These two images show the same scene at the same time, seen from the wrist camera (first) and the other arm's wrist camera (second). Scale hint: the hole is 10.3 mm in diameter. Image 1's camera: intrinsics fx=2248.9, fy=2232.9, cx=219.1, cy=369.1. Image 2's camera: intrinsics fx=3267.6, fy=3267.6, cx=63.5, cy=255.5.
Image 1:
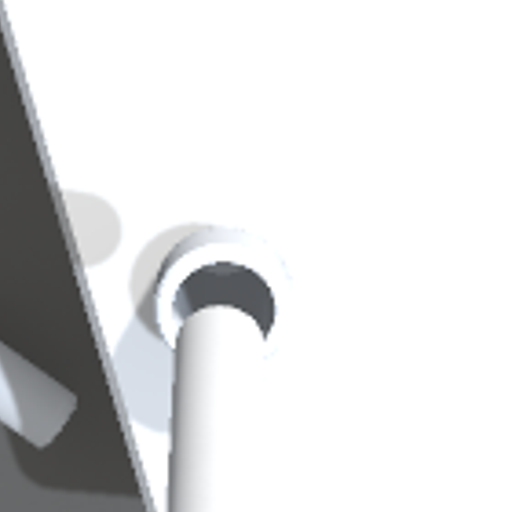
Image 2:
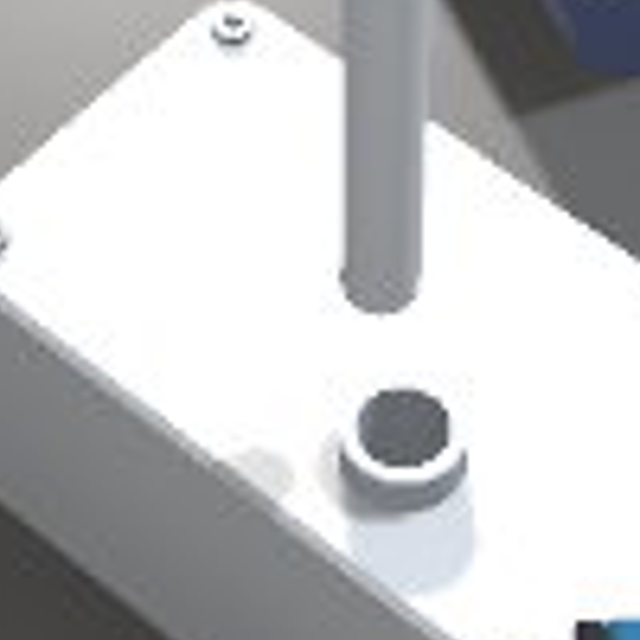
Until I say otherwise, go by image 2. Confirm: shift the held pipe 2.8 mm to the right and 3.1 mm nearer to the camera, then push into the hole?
Yes. It's already straight, so go ahead.
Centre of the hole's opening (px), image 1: (223, 310)
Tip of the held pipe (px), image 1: (219, 347)
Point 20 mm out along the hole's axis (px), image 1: (224, 384)
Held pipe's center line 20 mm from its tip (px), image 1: (219, 433)
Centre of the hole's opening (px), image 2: (403, 427)
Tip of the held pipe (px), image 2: (380, 282)
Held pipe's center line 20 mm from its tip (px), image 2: (383, 161)
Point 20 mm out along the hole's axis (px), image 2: (407, 318)
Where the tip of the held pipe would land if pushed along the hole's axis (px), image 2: (377, 401)
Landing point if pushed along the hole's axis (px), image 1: (219, 270)
